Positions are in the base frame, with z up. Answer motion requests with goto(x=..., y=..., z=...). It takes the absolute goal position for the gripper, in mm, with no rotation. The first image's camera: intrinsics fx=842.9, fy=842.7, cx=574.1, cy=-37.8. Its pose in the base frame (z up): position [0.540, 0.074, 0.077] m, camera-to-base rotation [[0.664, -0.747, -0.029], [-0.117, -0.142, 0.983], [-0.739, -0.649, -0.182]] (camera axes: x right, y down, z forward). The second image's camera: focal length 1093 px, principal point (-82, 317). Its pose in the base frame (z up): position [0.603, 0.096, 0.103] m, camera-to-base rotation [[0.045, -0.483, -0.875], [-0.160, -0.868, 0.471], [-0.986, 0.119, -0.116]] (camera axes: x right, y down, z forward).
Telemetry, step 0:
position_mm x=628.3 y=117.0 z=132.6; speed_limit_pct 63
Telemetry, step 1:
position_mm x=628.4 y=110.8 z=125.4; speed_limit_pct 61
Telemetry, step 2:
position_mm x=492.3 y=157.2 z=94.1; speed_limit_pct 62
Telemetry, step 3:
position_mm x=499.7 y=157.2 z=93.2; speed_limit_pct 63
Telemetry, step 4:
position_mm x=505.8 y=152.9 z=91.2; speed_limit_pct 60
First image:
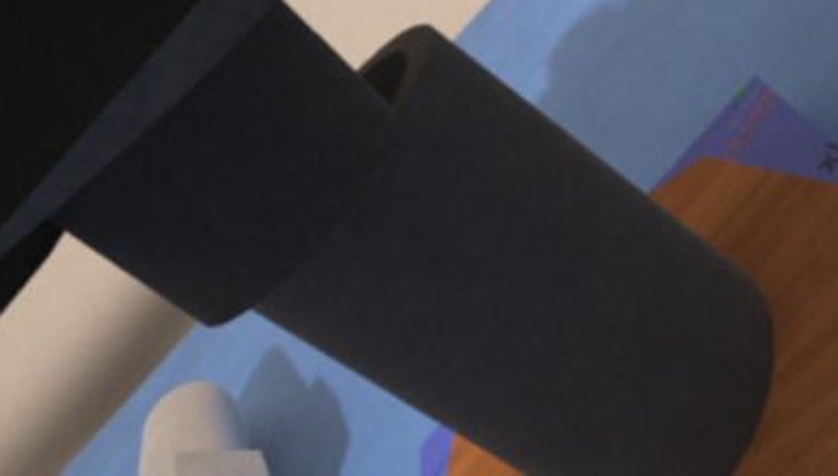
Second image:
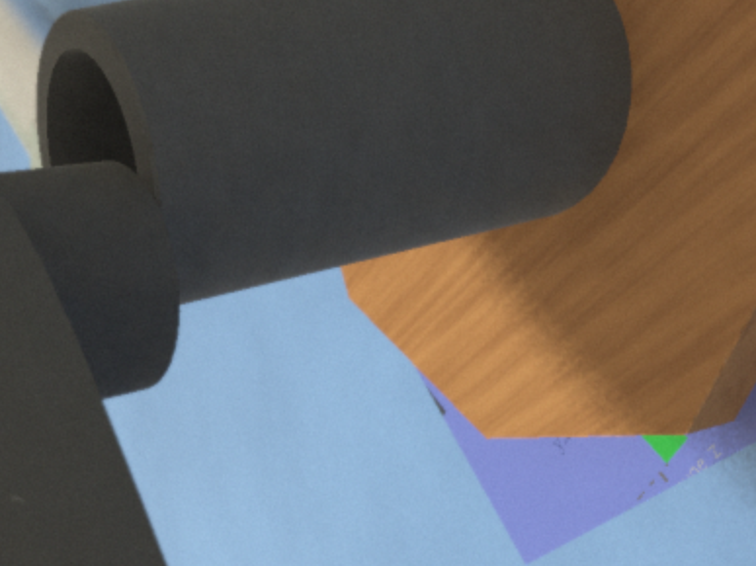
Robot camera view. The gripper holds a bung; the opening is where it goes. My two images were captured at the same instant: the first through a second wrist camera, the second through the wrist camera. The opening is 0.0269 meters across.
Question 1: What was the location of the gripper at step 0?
x=628.3 y=117.0 z=132.6

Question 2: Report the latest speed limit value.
60%

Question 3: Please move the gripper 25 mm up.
goto(x=505.8, y=152.9, z=116.2)

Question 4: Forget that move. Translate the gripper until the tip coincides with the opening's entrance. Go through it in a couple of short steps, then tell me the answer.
Now at x=505.8 y=152.9 z=91.2
Move by x=0.7 y=14.0 z=0.2
x: 505.8 + 0.7 = 506.5
y: 152.9 + 14.0 = 166.9
z: 91.2 + 0.2 = 91.4
Final answer: goto(x=506.5, y=166.9, z=91.4)
